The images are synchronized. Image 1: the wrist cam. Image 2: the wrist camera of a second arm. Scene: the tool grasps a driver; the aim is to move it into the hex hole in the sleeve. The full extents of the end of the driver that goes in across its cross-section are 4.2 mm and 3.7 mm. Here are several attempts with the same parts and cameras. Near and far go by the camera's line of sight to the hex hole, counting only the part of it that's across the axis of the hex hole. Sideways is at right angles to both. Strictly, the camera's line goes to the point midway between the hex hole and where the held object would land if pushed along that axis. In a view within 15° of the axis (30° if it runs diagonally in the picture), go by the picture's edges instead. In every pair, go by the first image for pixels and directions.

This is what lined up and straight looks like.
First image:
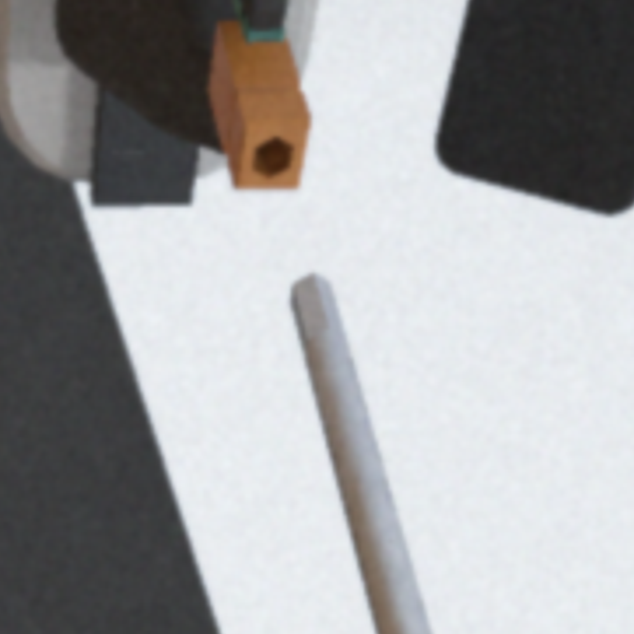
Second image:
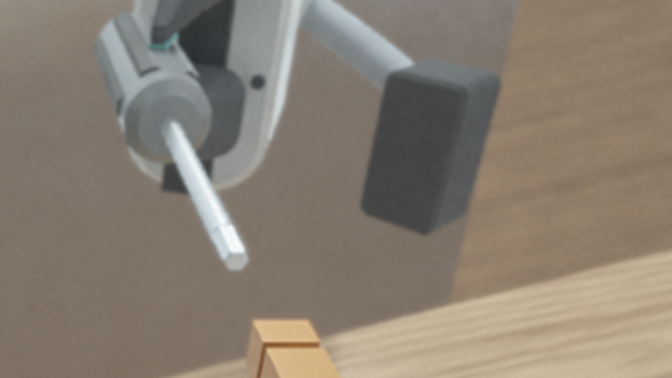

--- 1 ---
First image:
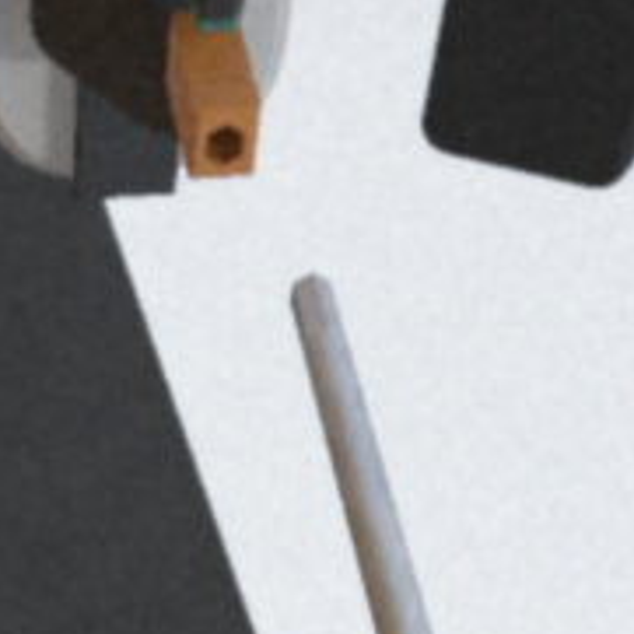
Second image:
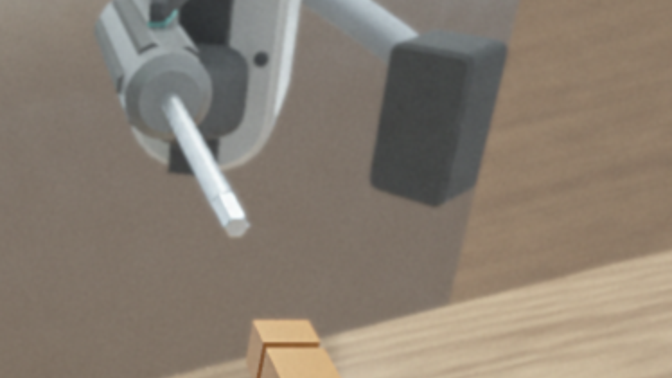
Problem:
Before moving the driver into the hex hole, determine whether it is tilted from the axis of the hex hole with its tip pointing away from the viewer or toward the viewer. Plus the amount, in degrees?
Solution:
0°

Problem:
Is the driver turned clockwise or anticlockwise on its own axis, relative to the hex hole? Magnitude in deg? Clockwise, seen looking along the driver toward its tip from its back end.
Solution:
2° clockwise

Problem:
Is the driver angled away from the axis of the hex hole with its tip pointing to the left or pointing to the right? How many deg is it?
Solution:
0°
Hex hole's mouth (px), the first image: (225, 145)

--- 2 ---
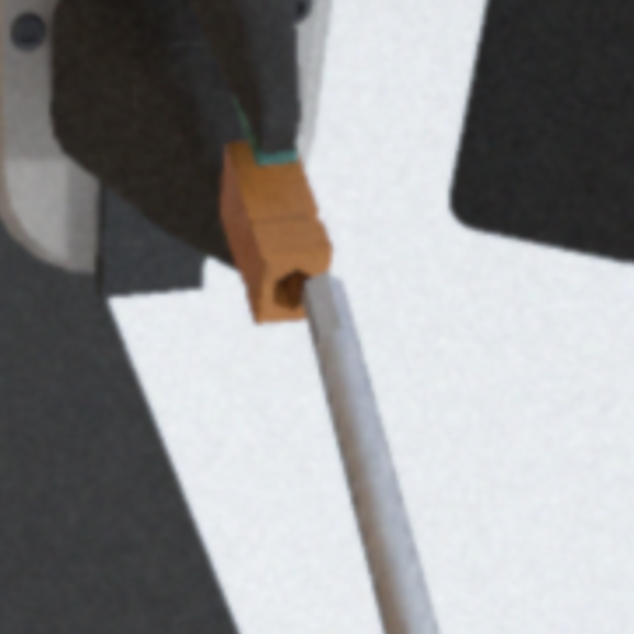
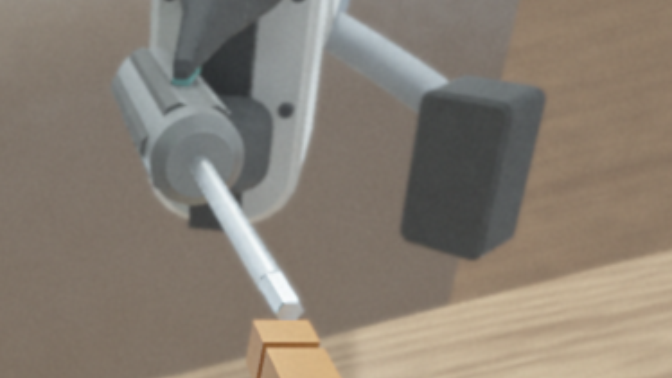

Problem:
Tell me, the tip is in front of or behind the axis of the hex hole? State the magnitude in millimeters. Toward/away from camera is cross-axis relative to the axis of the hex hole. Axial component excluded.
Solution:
2.6 mm in front

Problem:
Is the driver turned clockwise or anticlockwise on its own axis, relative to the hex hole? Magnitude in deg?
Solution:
3° clockwise

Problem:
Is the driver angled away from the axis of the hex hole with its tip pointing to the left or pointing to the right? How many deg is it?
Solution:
3° right
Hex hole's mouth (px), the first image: (294, 290)
